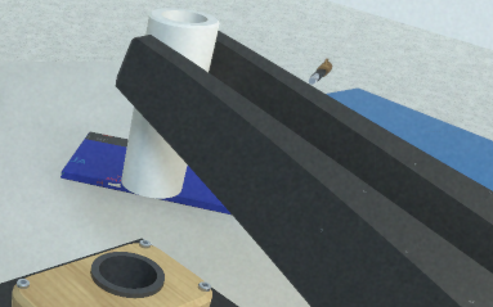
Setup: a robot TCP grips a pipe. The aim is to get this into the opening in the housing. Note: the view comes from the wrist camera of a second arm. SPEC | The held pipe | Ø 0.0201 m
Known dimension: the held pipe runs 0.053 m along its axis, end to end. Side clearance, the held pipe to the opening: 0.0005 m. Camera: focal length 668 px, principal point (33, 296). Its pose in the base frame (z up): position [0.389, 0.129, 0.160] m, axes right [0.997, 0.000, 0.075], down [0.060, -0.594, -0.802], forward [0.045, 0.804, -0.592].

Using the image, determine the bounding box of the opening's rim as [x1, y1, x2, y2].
[99, 255, 157, 288]

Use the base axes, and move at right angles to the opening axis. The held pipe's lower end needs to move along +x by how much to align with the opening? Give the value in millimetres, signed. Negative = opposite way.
-3

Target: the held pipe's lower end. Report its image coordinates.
(151, 183)

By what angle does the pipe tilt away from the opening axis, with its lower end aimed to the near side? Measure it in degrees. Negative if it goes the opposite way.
-0.1

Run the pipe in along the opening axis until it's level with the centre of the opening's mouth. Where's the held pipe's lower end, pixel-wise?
(134, 268)

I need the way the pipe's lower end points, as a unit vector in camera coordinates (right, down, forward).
[-0.07, 0.80, 0.59]

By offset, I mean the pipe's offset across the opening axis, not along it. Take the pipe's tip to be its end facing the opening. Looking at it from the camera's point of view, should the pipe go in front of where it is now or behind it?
front

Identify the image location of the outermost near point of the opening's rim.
(124, 287)

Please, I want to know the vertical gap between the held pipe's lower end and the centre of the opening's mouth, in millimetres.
34

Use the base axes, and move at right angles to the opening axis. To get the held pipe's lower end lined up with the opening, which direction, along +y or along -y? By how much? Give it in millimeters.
2 mm -y

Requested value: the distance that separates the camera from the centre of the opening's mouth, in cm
24.4 cm

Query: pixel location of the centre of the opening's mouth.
(128, 271)

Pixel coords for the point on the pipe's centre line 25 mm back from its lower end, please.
(165, 111)

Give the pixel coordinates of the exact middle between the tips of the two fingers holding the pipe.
(158, 51)

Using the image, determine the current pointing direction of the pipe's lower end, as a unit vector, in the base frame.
[0.00, 0.00, -1.00]

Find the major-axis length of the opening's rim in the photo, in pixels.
59

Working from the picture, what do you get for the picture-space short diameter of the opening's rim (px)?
32

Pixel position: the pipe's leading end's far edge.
(153, 171)

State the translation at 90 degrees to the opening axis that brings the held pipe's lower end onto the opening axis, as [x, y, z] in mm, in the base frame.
[-2.7, -2.3, 0.0]

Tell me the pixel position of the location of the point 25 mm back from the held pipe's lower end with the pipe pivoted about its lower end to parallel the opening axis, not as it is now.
(165, 111)

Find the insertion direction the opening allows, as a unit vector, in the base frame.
[0.00, 0.00, -1.00]
